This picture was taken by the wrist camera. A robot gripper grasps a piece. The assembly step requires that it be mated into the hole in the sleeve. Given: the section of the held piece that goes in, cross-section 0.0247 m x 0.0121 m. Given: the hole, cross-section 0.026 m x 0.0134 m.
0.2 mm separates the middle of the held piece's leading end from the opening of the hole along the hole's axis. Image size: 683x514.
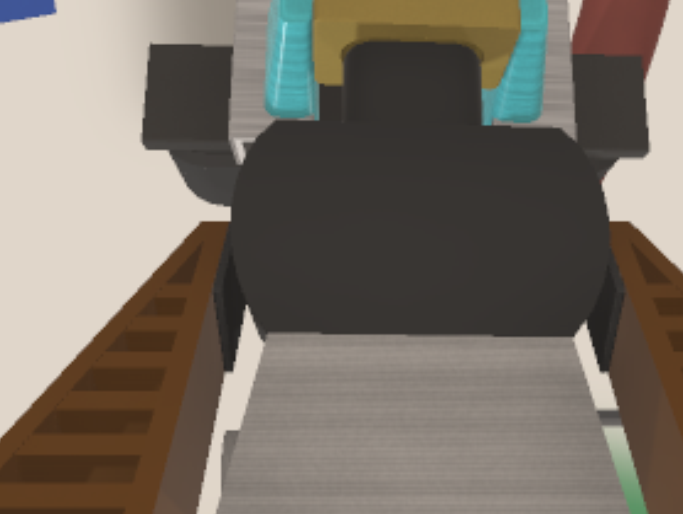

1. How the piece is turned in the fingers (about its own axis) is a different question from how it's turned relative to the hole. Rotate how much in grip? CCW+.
+4°
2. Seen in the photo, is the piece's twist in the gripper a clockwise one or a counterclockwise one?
It's a clockwise twist.
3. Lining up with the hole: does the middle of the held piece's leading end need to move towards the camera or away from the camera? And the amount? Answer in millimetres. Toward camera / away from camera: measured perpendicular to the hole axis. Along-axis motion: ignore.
0.2 mm away
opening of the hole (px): [412, 57]
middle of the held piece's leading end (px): [412, 58]
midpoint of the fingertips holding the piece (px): [414, 262]
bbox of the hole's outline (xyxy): [341, 37, 484, 76]
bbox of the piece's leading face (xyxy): [347, 40, 477, 74]
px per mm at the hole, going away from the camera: 2.8
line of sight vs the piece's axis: 61 deg
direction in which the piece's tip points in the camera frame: [0.00, -0.95, 0.32]
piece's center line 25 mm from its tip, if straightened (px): [413, 188]
